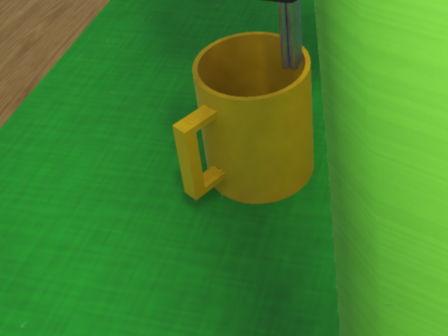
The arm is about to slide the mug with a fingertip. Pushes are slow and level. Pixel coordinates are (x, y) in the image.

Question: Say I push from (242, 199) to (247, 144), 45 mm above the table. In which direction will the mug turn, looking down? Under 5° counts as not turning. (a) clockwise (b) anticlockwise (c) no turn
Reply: c
